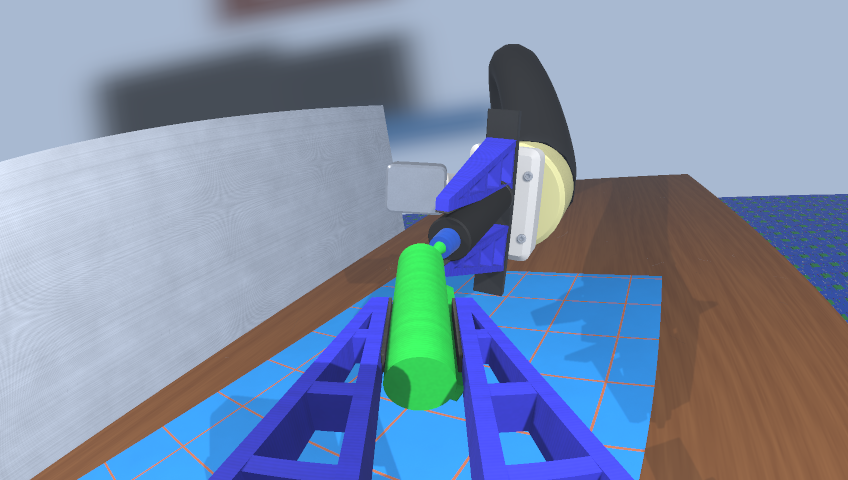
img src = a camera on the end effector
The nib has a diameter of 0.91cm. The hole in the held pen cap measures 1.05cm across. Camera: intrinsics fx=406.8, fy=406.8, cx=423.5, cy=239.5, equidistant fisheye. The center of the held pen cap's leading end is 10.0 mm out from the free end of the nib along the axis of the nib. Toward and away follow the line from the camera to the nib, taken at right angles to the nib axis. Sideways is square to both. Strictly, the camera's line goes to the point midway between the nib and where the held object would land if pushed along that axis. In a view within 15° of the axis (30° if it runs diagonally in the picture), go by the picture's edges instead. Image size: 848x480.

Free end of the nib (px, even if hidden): (433, 253)
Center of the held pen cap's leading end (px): (420, 264)
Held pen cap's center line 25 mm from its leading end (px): (420, 305)
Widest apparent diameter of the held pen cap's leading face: 45 px
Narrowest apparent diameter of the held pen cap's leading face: 41 px
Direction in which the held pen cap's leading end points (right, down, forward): [0.00, -0.37, 0.93]
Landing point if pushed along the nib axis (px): (433, 252)

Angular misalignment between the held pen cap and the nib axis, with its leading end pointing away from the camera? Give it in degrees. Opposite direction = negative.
18

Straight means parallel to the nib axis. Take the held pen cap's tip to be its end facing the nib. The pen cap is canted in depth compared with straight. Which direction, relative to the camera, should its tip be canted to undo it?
Toward the camera

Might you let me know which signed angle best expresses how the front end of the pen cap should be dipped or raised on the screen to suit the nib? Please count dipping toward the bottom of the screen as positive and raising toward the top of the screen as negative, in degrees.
+18°
